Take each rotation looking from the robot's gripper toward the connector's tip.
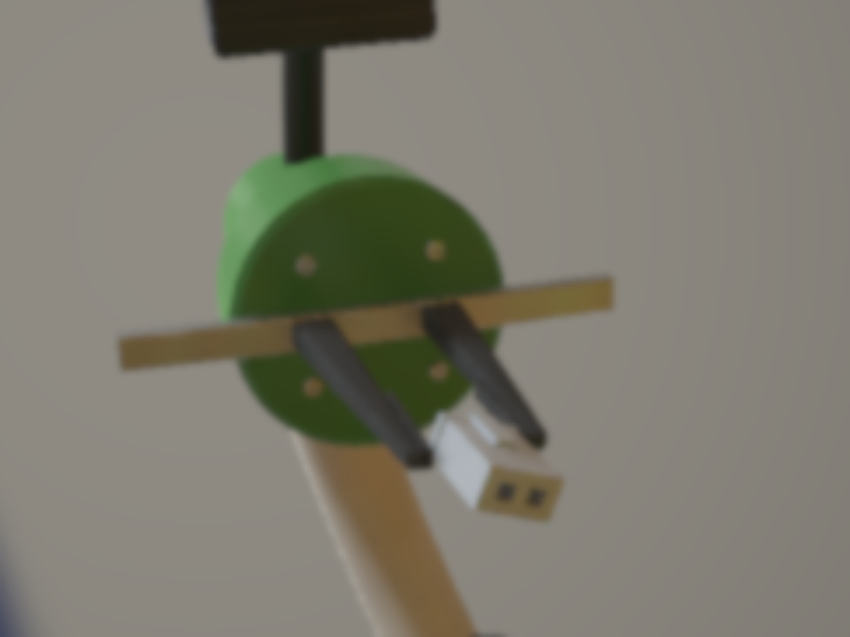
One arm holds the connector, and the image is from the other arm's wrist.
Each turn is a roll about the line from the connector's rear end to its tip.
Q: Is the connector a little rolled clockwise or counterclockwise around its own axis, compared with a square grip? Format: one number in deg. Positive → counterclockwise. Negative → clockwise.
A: 21
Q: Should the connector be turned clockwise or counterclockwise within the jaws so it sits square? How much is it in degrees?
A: 21° clockwise
